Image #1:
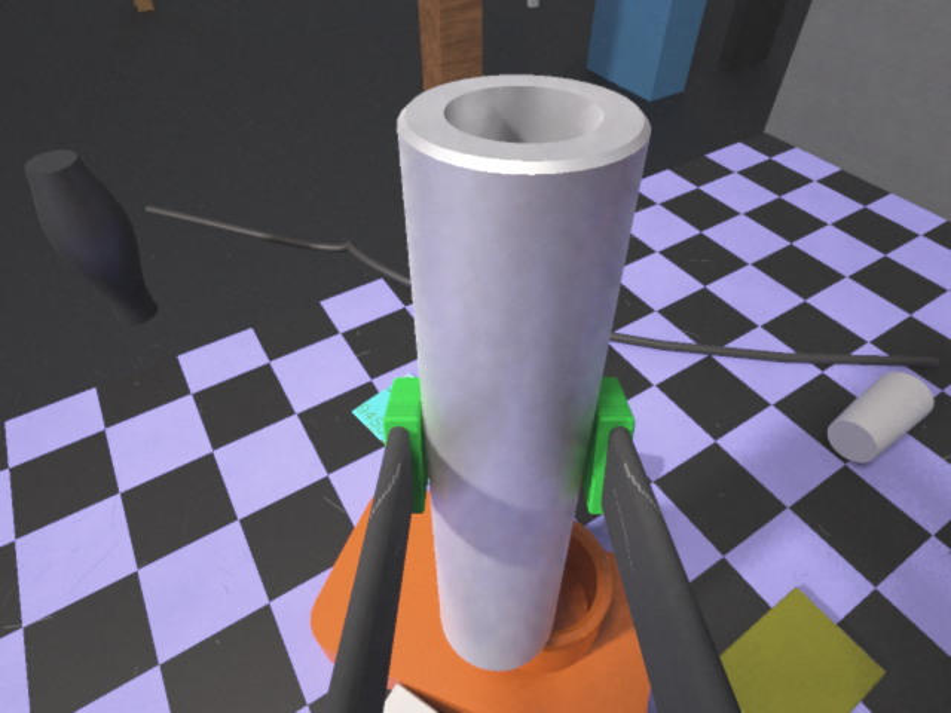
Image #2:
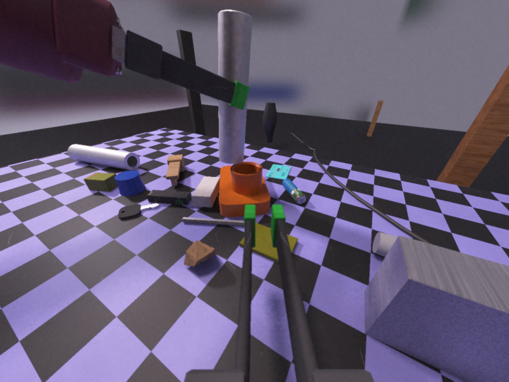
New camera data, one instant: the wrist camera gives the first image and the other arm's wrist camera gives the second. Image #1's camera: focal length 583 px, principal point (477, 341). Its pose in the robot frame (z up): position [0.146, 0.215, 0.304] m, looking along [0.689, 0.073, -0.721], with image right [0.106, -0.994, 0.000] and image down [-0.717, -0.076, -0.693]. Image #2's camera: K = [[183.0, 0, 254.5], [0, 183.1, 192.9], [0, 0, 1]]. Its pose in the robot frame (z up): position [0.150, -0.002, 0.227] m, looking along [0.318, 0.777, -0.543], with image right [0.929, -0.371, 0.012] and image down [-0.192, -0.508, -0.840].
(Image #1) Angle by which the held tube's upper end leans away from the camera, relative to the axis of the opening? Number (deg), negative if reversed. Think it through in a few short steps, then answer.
Lower end at (497, 610)
50 mm back along its center line: (502, 509)
If it were straight, that would be at (502, 527)
The difference has a component of 18.5 px away from the camera
At about 4.2 px/mm, that's 18.5 / 4.2 = 4.4 mm
Its upper end leans asin(4.4 / 50) = 5° that way, so its lower end points towards the camera
=> 5
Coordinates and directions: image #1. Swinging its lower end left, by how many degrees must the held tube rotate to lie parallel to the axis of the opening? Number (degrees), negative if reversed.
1
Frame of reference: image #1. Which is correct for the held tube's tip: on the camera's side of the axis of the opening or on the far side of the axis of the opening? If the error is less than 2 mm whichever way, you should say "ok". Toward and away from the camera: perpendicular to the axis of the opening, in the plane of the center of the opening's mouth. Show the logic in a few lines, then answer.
Image #1: lower end at (497, 610), opening at (544, 572)
Image #2: lower end at (231, 159), opening at (246, 167)
Let g be the gap along the axis, d the offset away from image #1's camera, and s the offset to the right in image #1
s ≈ -12.2 mm
In image #1 it looks -13.0 mm out along the axis: 0.39 g + 0.92 d + 0.07 s = -13.0
In image #2 it looks 11.0 mm out along the axis: 0.91 g + 0.1 d - 0.41 s = 11.0
Solving: g = 8.4 mm, d = -16.8 mm
=> camera's side
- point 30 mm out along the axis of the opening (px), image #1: (554, 527)
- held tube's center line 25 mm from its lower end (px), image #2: (231, 139)
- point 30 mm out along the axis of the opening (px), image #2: (246, 144)
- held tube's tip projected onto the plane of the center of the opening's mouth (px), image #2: (231, 165)
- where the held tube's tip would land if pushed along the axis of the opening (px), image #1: (496, 620)
